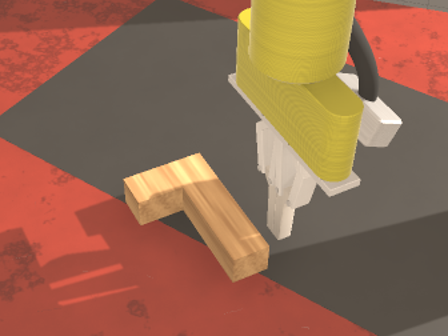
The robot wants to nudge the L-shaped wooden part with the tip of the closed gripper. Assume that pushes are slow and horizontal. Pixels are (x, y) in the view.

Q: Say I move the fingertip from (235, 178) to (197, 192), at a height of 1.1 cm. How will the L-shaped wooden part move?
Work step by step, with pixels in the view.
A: In the view, it goes mostly left.
The center of mass is at (199, 209).
The push's line passes above the center of mass.
Pushing left, above the center of mass, turns it counterclockwise.
Answer: It slides, and turns counterclockwise by about 15° (seen from above).
